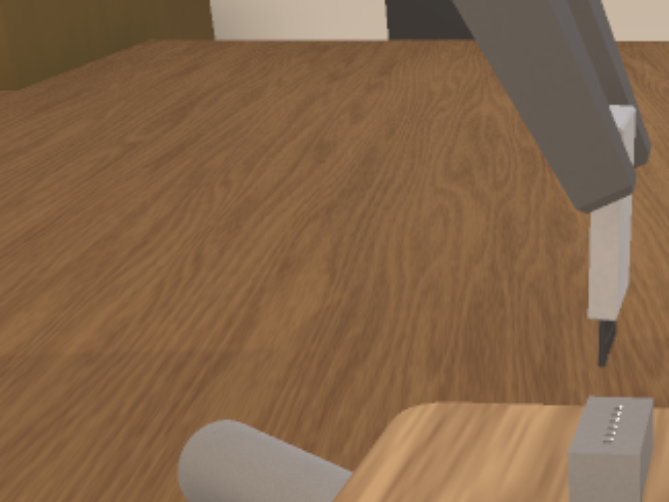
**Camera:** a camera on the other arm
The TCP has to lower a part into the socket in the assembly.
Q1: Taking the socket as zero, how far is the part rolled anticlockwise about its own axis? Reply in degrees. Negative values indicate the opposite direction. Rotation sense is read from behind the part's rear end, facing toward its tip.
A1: 0
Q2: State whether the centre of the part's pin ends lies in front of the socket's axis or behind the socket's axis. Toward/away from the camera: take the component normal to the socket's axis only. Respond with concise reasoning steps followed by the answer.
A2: Tip at (607, 350), socket at (612, 424)
Gap along the axis ≈ 9.8 mm
Pushed straight in, it lands at (608, 420)
Its miss has a component of 4.1 px away from the viewer
Scale that way ≈ 2.56 px/mm
Offset = 4.1 / 2.56 = 1.6 mm
=> behind
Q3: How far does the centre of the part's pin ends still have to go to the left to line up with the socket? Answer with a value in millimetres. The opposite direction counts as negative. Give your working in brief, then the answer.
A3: Tip at (607, 350), socket at (612, 424)
Gap along the axis ≈ 9.8 mm
Pushed straight in, it lands at (608, 420)
Its miss has a component of 3.8 px to the left
Scale that way ≈ 7.37 px/mm
Offset = 3.8 / 7.37 = 0.5 mm
=> -0.5
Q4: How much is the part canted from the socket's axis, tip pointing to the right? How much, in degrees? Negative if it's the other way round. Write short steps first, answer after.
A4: Tip at (607, 350)
20 mm back along its center line: (612, 197)
If it were straight, that would be at (604, 196)
The difference has a component of 8.0 px to the right
At about 7.95 px/mm, that's 8.0 / 7.95 = 1.0 mm
Its rear end leans asin(1.0 / 20) = 3° that way, so its tip points to the left
=> -3
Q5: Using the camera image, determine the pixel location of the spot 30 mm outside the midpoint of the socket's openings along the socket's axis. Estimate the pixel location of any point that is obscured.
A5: (608, 197)
